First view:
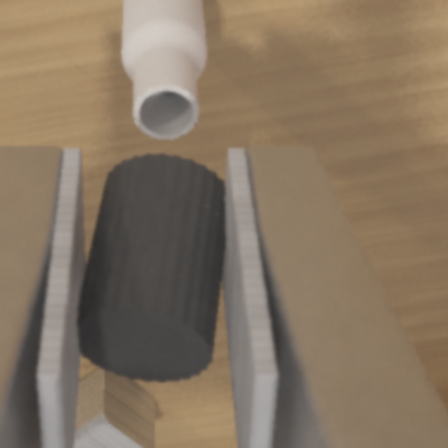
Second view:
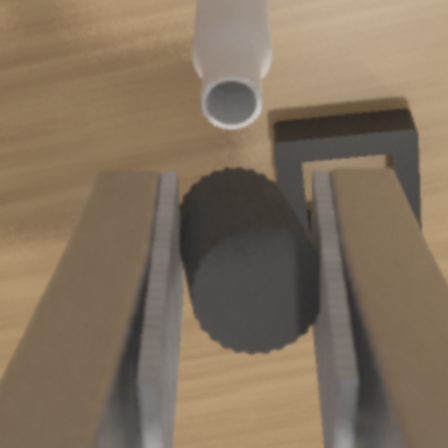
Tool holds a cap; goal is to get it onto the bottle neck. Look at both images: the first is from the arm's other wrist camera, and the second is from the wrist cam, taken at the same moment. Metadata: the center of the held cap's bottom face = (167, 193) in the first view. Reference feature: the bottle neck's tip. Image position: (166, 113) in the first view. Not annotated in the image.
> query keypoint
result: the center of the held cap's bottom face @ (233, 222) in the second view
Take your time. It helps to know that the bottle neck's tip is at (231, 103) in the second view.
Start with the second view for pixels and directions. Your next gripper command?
Swing the cap's rear end 8.4 degrees left and 15.1 degrees farther from the camera, pivoting on its leading end. Move the cap 5.1 mm closer to the camera. Then guide it straight on.
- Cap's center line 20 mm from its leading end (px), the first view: (145, 323)
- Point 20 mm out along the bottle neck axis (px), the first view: (168, 191)
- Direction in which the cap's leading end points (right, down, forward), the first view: [0.16, -0.70, 0.70]
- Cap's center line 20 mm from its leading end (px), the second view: (255, 280)
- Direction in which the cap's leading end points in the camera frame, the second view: [-0.14, -0.22, 0.96]
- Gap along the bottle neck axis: 26.9 mm
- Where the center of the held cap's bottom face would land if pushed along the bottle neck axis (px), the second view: (233, 128)
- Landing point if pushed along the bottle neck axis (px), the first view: (164, 87)

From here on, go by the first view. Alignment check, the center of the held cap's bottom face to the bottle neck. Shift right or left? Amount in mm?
Right, 0.2 mm

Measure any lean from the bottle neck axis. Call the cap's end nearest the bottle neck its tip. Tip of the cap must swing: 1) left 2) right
1

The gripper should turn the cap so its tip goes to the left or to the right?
So the tip goes to the left.
